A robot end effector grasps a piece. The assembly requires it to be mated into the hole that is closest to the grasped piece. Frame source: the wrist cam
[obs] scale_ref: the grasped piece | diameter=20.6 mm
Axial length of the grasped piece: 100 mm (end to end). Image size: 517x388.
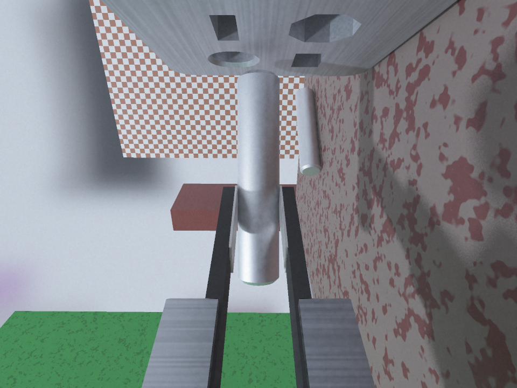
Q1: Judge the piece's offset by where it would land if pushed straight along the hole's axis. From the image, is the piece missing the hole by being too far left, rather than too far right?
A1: No

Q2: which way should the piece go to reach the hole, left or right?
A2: left

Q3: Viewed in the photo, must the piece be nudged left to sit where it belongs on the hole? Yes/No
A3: Yes

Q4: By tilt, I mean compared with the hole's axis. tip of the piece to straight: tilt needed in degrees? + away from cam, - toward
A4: -5°

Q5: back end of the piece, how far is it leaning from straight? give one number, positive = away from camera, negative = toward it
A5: -5°

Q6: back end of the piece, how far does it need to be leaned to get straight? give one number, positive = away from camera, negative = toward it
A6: +5°
